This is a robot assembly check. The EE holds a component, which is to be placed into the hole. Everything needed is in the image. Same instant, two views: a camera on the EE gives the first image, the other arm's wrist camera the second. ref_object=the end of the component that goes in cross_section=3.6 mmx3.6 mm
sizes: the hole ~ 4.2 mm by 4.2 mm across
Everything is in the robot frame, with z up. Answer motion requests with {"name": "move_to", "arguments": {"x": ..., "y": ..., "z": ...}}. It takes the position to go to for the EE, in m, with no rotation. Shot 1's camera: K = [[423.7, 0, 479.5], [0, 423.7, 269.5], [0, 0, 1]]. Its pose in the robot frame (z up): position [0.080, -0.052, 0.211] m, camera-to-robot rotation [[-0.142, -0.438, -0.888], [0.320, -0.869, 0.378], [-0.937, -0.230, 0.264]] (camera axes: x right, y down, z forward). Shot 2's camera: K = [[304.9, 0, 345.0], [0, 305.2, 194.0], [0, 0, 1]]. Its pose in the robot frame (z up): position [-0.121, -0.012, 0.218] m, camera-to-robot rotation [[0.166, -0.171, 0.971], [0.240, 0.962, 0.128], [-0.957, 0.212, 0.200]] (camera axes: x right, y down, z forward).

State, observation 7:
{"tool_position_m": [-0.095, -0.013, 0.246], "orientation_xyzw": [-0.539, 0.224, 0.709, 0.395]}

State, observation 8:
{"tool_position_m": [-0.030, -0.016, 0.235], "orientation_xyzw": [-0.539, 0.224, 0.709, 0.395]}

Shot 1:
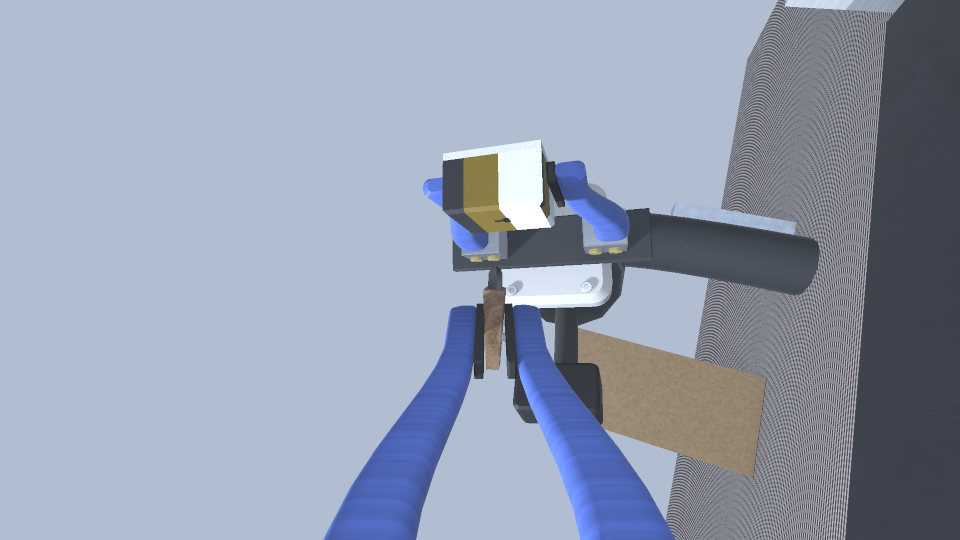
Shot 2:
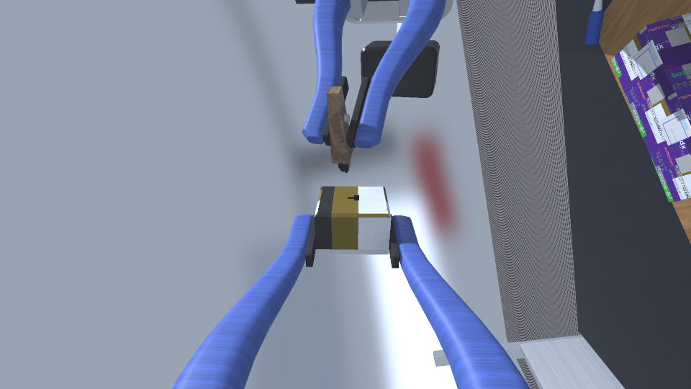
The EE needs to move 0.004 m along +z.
{"name": "move_to", "arguments": {"x": -0.030, "y": -0.016, "z": 0.239}}
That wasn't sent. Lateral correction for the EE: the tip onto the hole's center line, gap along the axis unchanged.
{"name": "move_to", "arguments": {"x": -0.026, "y": -0.016, "z": 0.232}}
